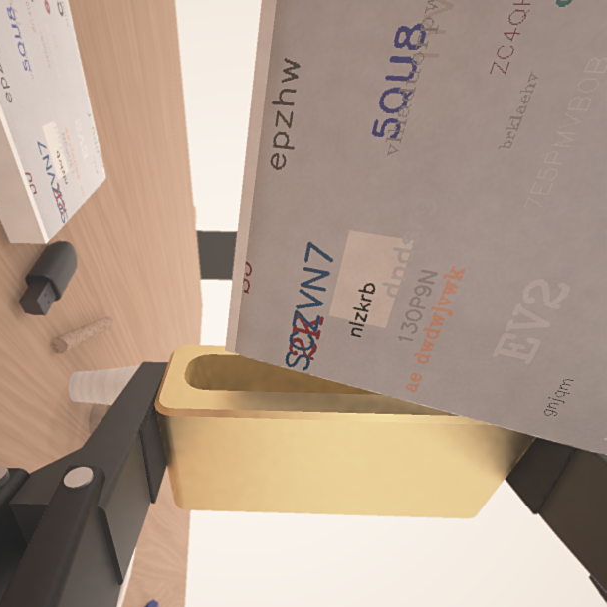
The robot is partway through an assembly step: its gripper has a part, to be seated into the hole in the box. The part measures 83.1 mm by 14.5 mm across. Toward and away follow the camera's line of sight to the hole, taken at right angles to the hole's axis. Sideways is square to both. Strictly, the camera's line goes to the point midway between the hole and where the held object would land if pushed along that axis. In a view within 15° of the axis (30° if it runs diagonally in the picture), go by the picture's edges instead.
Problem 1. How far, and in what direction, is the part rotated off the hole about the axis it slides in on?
19 degrees clockwise
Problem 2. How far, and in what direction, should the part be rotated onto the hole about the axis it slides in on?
19 degrees counterclockwise
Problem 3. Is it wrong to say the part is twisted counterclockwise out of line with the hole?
Yes
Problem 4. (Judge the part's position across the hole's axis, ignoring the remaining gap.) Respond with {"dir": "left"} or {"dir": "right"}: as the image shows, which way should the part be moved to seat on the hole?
{"dir": "left"}
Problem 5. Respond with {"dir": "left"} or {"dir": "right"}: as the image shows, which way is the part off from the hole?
{"dir": "right"}
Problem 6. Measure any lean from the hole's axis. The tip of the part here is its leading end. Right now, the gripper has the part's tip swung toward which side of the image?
Left
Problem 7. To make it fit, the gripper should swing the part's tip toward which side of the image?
Right
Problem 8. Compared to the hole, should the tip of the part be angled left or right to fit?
Right.
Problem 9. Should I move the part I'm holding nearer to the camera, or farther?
I should move it farther.
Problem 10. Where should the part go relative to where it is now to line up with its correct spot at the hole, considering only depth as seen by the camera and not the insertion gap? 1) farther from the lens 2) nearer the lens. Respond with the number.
1
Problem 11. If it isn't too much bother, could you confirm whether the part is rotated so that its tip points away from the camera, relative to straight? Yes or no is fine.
No
